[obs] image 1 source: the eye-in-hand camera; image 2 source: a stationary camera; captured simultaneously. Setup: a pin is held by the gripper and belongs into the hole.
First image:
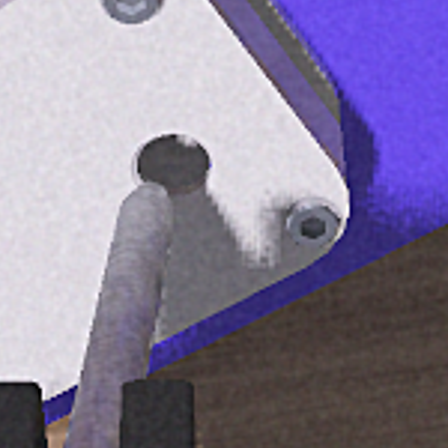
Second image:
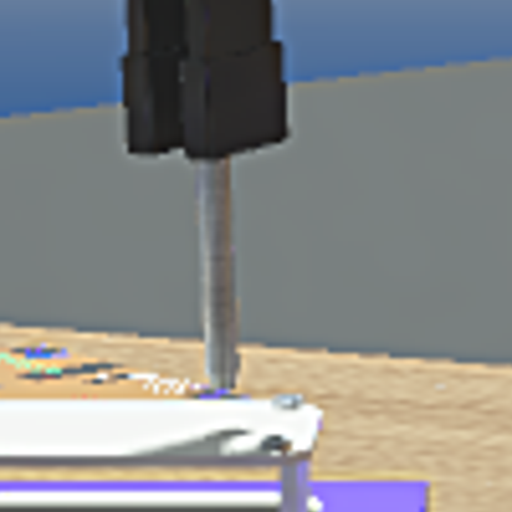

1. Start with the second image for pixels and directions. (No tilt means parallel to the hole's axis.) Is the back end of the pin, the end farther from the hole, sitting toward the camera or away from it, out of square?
Away from it

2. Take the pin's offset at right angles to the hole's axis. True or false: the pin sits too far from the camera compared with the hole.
True

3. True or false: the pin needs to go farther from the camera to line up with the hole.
False
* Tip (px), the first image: (151, 196)
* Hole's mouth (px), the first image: (174, 169)
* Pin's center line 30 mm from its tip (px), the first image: (111, 383)
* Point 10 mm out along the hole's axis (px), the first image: (173, 229)
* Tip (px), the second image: (223, 390)
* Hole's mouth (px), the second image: (229, 431)
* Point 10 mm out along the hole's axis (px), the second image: (228, 372)
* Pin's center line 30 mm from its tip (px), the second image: (215, 209)
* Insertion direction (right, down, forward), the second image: [-0.01, 0.97, 0.26]
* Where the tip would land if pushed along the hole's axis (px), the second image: (224, 428)
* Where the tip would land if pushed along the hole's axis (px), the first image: (152, 158)
